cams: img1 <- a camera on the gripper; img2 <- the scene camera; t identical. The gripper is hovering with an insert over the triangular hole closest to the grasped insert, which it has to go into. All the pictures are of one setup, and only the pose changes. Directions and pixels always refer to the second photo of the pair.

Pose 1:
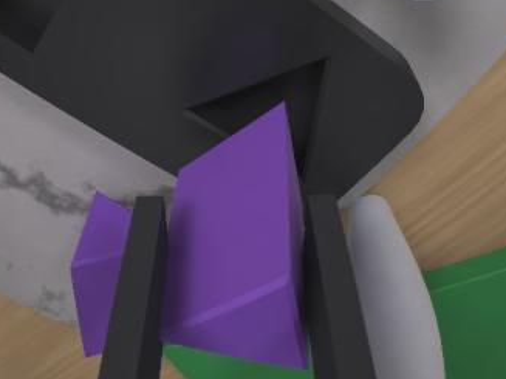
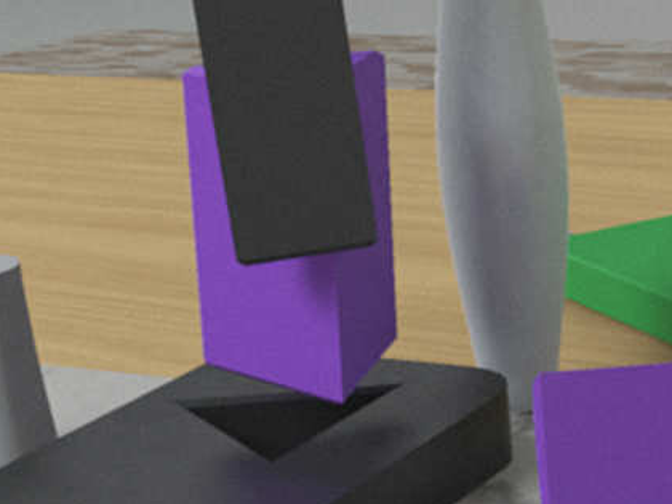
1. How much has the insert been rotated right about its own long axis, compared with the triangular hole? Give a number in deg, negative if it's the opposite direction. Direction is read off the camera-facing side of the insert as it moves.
17

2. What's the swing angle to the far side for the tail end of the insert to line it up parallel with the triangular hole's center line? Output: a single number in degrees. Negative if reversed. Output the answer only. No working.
1

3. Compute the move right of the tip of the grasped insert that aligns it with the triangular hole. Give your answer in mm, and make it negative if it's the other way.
-5.7

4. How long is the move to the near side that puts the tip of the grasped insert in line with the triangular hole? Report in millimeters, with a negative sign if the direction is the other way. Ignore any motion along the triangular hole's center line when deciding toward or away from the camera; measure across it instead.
-3.9

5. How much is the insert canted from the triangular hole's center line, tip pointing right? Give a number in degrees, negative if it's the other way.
-3

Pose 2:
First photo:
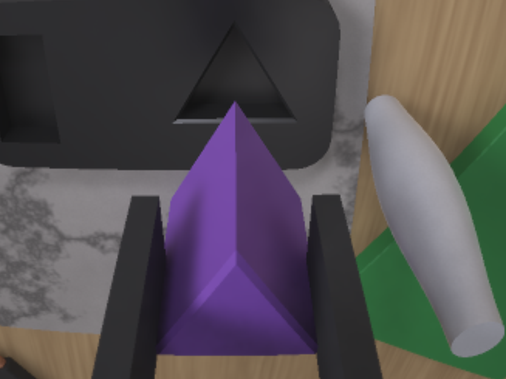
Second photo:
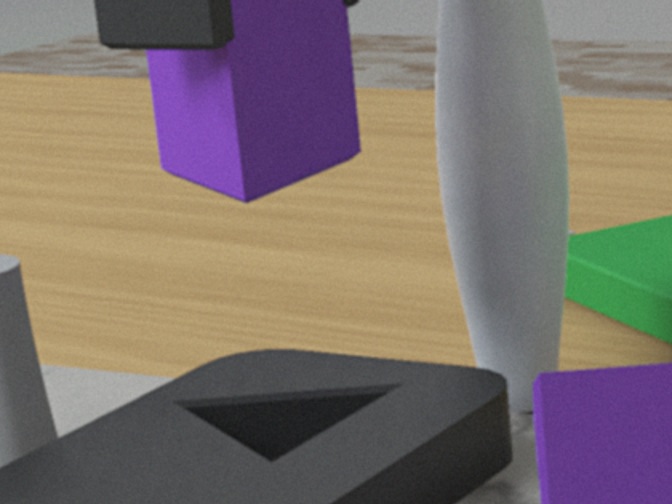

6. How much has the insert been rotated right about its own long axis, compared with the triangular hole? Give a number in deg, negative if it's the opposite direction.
0

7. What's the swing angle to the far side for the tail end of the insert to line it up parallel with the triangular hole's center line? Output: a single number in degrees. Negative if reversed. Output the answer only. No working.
0

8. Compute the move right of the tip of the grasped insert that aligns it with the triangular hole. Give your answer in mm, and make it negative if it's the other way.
0.0

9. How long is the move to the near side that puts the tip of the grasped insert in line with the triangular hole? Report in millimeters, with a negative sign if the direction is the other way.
0.0

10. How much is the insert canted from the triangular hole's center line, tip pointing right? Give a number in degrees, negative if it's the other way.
0

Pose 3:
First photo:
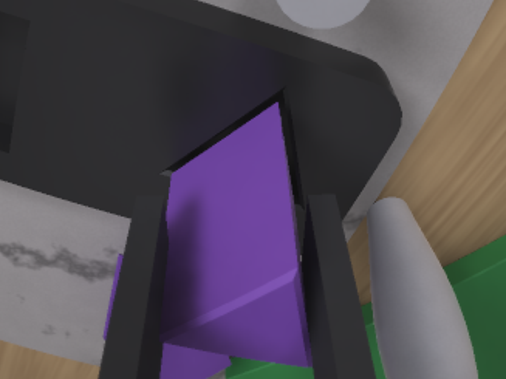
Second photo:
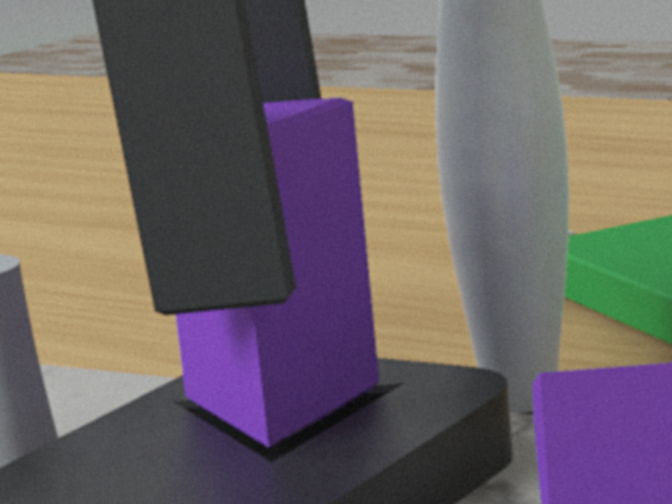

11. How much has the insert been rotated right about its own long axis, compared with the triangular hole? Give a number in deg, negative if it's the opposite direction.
0

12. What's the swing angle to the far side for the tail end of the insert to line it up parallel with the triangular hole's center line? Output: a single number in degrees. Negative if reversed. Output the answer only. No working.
0

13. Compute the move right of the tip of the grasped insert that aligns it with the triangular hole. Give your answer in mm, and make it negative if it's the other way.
0.7

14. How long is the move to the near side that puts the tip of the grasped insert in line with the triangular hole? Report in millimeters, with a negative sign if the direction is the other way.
-0.4

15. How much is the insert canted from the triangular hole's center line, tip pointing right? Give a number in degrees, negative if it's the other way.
0

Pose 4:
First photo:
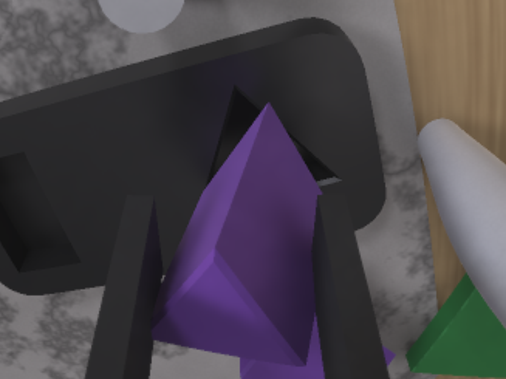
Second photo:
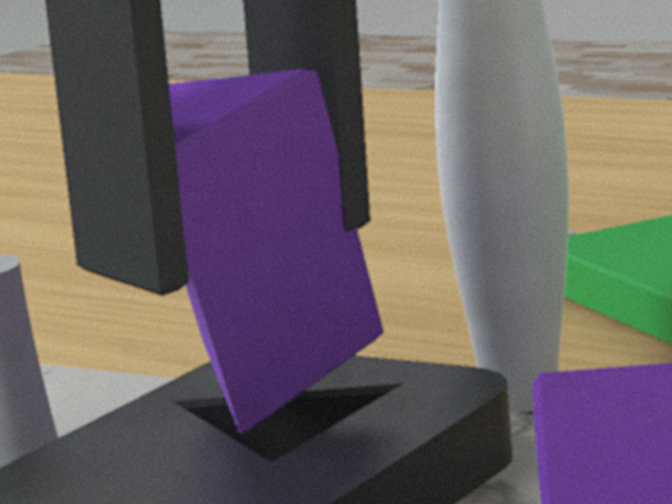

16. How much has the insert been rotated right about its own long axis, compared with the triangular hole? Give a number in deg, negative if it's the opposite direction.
-15

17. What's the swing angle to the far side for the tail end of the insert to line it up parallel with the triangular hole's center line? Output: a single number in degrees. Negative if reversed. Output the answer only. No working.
12

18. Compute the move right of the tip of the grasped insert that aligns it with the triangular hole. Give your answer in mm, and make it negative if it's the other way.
0.1

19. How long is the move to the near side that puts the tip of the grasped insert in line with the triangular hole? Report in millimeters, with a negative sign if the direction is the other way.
3.0

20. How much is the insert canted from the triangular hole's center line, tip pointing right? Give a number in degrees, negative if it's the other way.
9
